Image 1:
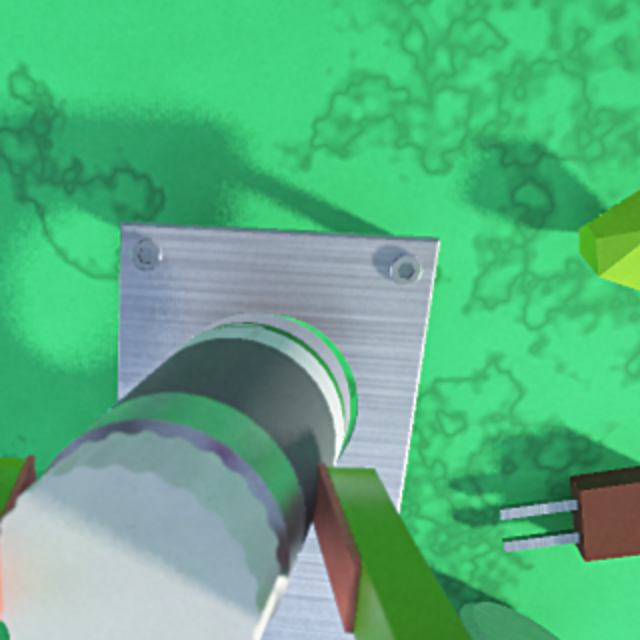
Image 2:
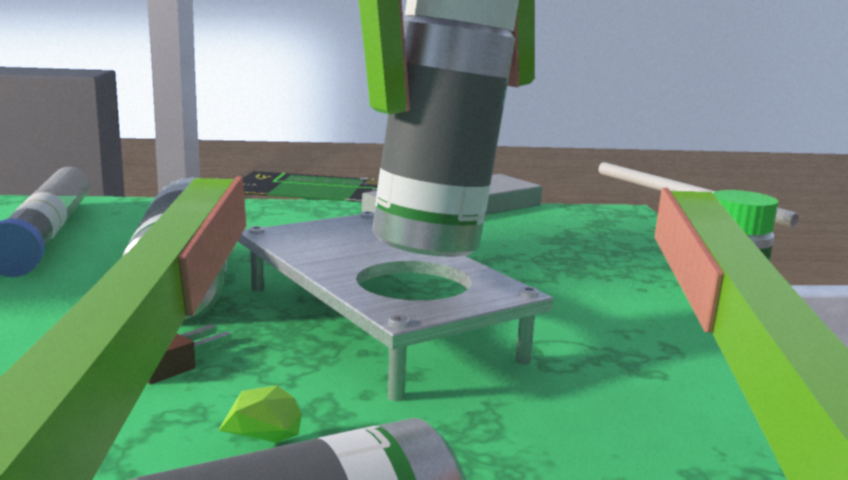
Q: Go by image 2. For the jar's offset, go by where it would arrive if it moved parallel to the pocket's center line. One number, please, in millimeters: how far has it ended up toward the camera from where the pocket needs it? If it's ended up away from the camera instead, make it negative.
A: +4 mm

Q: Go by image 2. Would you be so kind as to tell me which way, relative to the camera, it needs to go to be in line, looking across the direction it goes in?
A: Away from the camera

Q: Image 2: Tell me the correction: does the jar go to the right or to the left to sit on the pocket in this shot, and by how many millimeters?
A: To the left, 3 millimeters

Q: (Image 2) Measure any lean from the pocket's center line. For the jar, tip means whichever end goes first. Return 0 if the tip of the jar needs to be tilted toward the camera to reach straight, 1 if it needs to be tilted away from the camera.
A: 1

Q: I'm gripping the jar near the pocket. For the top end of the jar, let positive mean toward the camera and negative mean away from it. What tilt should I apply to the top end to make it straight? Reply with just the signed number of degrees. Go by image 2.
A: 4

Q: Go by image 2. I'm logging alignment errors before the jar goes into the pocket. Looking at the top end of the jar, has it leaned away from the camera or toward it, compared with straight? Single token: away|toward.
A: away

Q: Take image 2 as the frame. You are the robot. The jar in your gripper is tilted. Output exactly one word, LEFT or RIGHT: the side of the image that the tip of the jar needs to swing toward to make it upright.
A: RIGHT

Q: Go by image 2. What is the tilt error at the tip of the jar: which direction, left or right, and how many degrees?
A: Left, 6°
